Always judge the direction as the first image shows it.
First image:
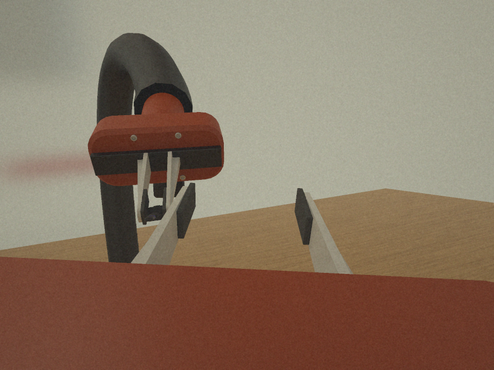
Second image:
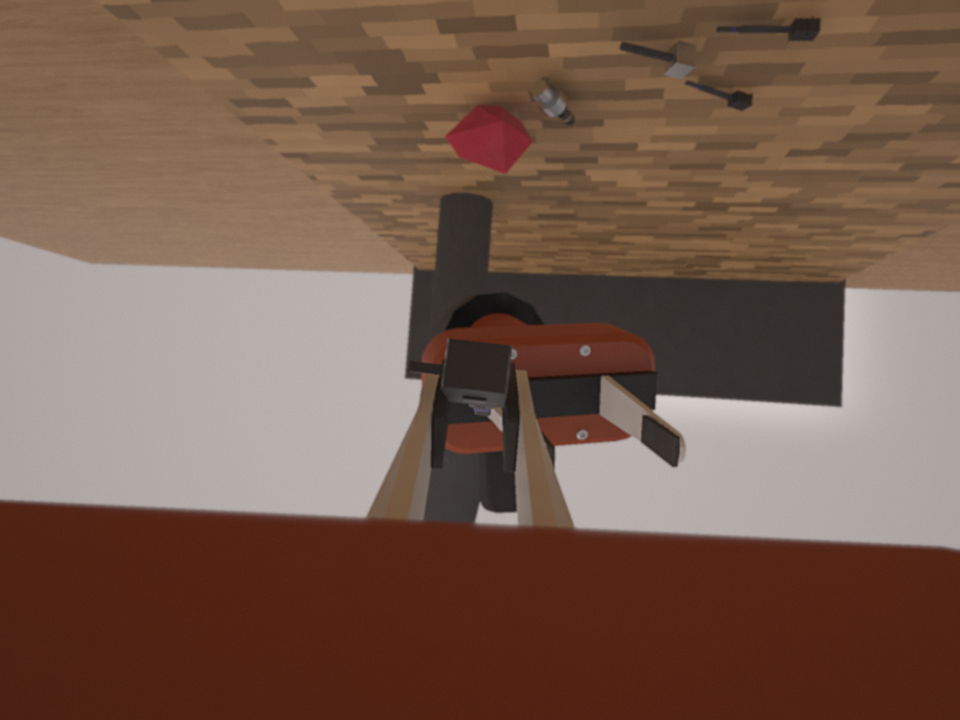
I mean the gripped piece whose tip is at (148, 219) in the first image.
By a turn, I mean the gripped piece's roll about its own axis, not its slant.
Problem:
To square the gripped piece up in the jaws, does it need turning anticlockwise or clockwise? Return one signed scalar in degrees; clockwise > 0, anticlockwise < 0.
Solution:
4.1
